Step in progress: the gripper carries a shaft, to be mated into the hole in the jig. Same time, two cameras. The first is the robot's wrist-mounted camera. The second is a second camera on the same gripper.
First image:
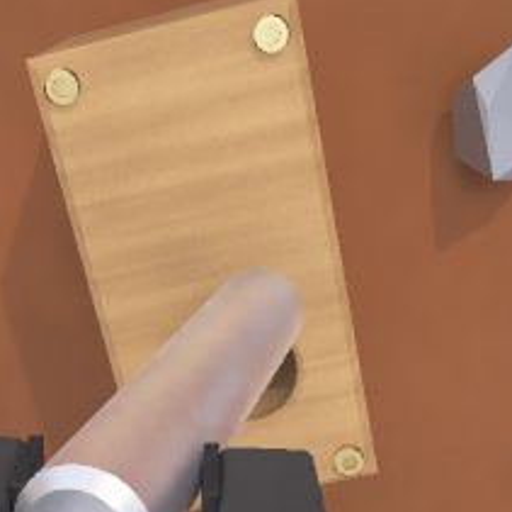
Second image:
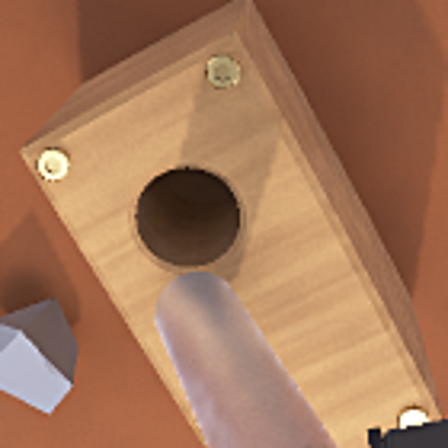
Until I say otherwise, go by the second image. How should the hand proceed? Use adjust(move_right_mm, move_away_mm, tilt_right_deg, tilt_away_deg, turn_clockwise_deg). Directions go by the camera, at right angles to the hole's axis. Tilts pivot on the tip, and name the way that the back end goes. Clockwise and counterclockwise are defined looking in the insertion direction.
adjust(-5.5, -14.8, -13, 6, 0)
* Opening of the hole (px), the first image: (246, 375)
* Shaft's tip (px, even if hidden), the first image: (262, 309)
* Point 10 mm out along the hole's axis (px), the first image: (247, 393)
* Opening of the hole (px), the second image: (187, 219)
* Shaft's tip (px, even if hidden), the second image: (195, 309)
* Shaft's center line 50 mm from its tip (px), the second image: (251, 412)
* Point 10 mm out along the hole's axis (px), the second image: (182, 235)
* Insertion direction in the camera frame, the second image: [0.05, -0.50, 0.86]
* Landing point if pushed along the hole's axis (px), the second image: (198, 294)
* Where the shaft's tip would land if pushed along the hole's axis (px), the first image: (260, 297)
